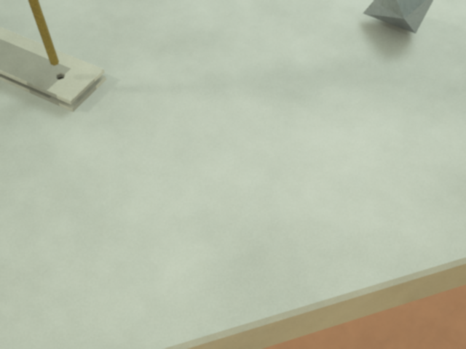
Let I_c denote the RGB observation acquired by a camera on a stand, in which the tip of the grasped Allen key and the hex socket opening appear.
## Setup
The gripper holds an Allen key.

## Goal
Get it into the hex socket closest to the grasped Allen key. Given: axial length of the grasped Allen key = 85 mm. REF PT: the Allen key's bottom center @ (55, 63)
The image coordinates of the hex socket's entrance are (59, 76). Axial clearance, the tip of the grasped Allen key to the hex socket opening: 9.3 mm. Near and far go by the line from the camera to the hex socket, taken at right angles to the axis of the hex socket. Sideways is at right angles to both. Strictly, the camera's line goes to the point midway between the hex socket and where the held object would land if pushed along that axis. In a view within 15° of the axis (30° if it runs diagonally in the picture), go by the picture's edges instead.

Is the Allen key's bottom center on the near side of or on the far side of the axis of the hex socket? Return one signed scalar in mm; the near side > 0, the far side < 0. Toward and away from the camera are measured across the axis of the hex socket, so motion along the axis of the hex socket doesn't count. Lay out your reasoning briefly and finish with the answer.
Bottom at (55, 63), hex socket at (59, 76)
Gap along the axis ≈ 9.3 mm
Pushed straight in, it lands at (58, 77)
Its miss has a component of 0.6 px to the near side
Scale that way ≈ 1.25 px/mm
Offset = 0.6 / 1.25 = 0.5 mm
Answer: +0.5

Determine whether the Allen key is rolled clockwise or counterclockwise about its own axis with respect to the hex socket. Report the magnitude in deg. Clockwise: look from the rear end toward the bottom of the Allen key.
Hard to tell from this view: somewhere between 14° clockwise and 28° counterclockwise. A closer look or another angle would help.

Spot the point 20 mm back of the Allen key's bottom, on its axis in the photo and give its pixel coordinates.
(44, 31)

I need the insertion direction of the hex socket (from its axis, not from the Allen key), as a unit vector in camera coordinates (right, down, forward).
[-0.03, 0.62, 0.78]

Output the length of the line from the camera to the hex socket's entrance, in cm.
30.8 cm

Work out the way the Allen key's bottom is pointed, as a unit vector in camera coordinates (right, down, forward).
[0.00, 0.59, 0.80]

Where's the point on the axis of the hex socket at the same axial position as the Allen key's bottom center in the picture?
(56, 62)
